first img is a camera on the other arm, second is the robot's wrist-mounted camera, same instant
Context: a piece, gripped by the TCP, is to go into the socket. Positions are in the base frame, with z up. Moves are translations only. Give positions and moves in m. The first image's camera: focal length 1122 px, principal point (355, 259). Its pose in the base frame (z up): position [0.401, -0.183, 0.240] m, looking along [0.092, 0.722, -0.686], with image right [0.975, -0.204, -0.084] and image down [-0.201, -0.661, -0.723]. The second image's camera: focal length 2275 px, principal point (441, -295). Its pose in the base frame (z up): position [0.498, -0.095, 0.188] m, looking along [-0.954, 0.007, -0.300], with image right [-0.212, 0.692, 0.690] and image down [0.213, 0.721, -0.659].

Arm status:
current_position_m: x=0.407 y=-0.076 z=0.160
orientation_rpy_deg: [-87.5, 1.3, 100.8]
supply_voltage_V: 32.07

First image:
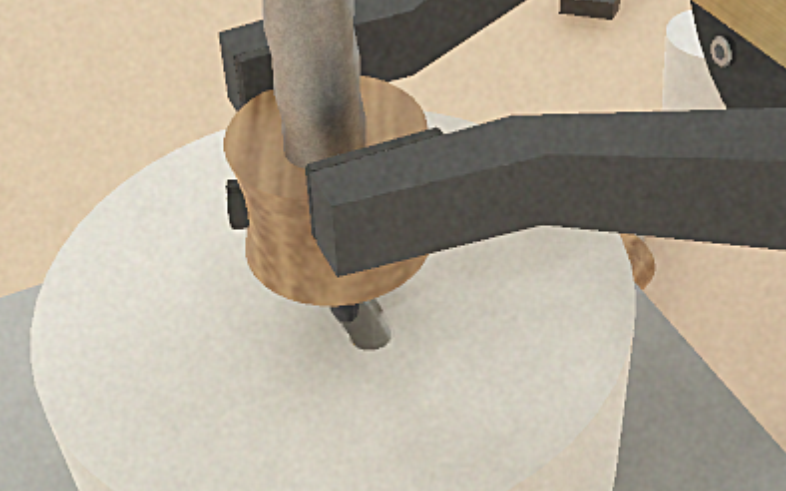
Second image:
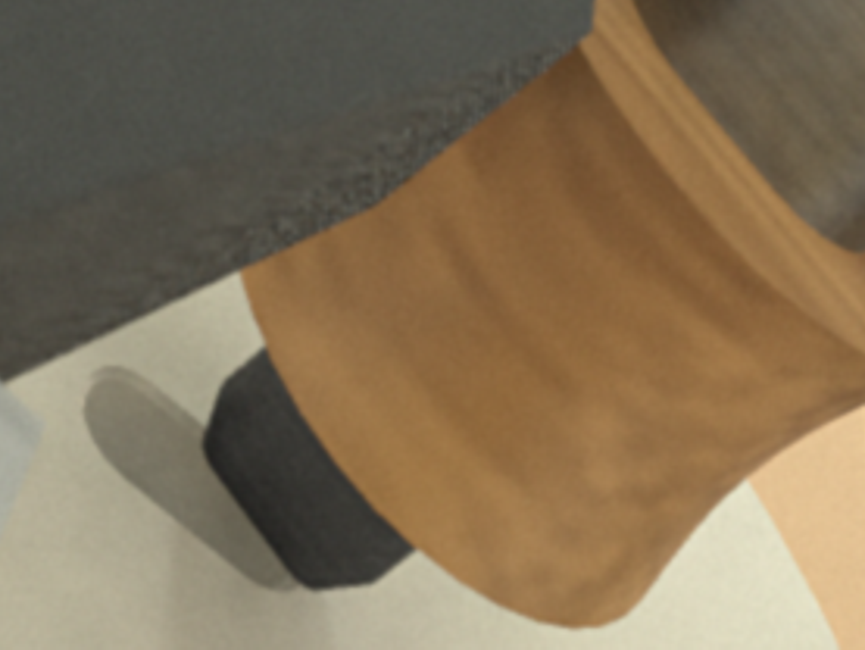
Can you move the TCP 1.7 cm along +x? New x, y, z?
x=0.424 y=-0.076 z=0.160

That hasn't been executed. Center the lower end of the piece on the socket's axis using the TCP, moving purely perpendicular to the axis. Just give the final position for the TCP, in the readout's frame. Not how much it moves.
x=0.408 y=-0.079 z=0.160
